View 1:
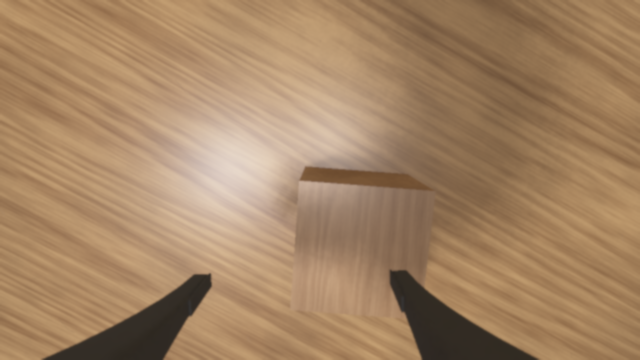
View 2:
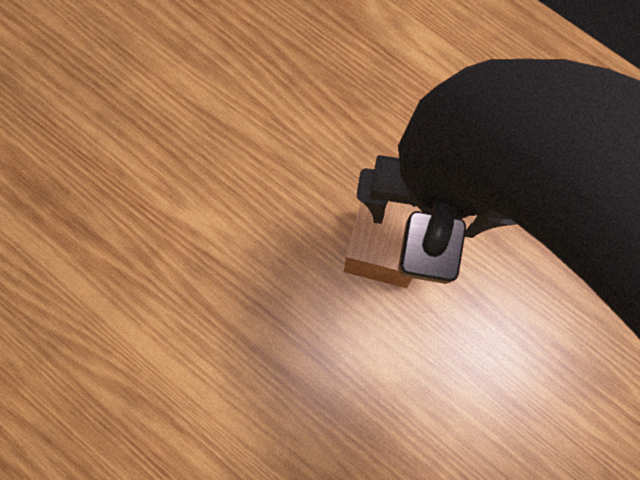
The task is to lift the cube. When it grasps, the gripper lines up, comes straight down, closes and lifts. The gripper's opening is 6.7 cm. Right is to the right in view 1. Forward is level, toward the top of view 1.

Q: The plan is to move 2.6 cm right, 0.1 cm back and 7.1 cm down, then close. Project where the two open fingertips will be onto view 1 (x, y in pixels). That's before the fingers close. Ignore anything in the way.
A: [294, 231] and [416, 229]

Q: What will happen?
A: It's held firmly, and lifts cleanly.

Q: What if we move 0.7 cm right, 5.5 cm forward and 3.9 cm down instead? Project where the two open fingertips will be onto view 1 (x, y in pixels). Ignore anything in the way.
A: [245, 131] and [392, 127]

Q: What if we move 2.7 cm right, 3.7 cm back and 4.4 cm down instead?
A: [292, 316] and [427, 314]
